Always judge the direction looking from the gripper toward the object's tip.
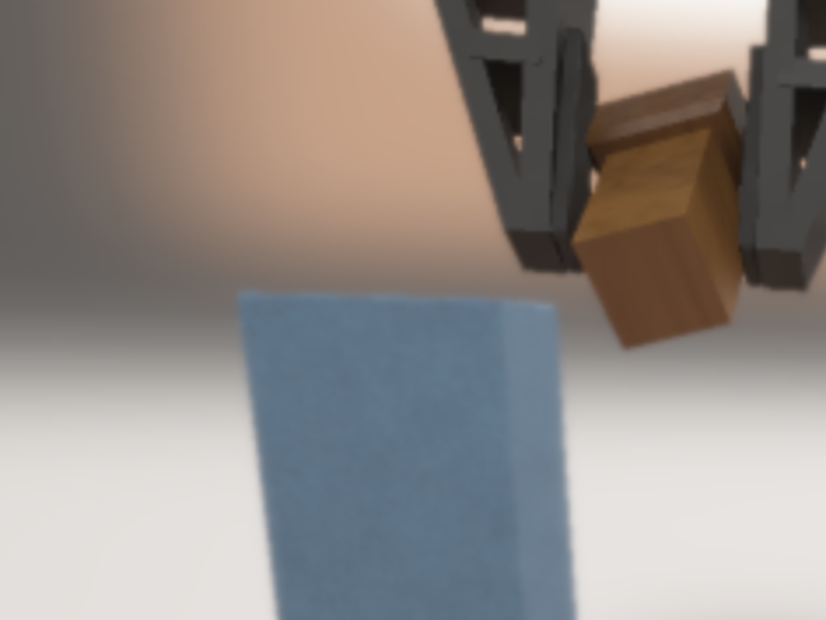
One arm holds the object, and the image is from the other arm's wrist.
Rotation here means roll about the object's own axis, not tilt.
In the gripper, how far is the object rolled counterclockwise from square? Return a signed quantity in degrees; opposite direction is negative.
-19
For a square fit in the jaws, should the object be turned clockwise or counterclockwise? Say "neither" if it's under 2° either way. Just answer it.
counterclockwise
